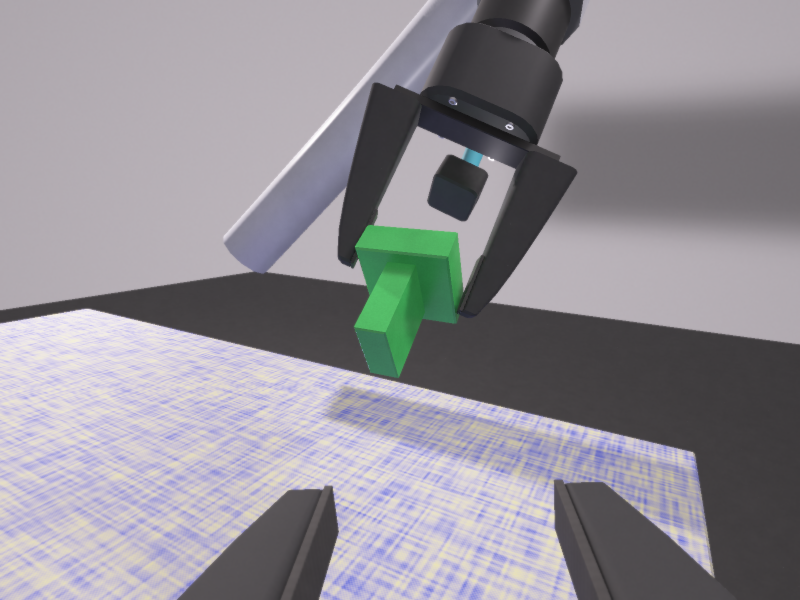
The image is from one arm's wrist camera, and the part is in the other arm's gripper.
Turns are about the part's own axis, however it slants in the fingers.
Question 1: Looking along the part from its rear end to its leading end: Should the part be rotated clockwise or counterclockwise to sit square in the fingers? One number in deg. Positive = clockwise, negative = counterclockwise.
-25
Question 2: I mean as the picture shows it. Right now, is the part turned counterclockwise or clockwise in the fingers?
Counterclockwise
